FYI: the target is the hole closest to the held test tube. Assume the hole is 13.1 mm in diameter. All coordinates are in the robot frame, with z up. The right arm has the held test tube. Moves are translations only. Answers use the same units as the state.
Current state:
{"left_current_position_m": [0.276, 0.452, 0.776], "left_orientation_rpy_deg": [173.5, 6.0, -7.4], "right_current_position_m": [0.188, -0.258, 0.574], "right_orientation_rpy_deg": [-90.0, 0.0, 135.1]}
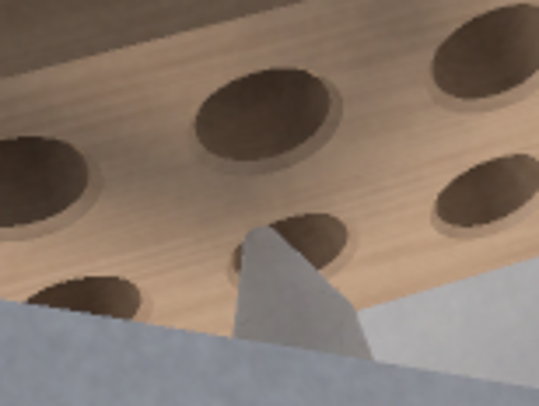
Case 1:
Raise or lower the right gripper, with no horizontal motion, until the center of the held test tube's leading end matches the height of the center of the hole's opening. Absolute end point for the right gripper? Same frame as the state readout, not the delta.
[0.188, -0.258, 0.566]
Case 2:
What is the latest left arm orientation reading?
[173.5, 6.0, -7.4]
